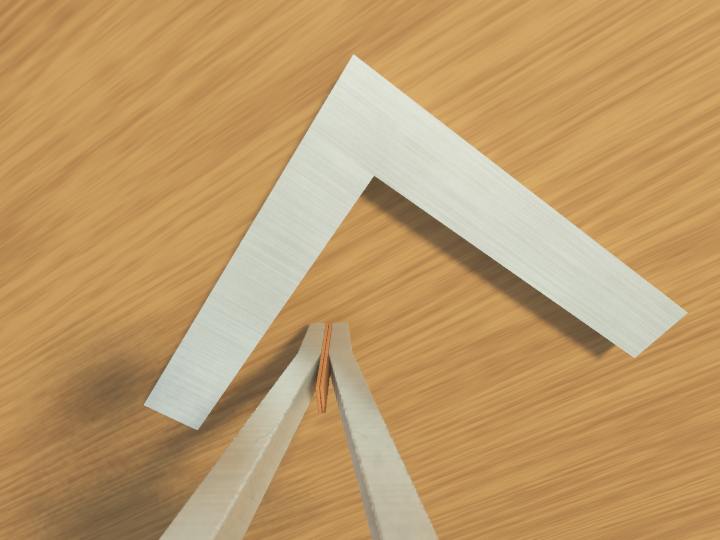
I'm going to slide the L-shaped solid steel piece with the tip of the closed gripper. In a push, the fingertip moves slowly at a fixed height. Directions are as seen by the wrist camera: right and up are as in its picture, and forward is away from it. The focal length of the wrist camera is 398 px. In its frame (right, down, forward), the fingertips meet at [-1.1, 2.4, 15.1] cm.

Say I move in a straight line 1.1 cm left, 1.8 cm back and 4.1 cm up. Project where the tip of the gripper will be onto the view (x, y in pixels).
[292, 218]

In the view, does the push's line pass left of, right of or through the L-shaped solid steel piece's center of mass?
Left of it

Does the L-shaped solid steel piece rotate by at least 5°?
Yes
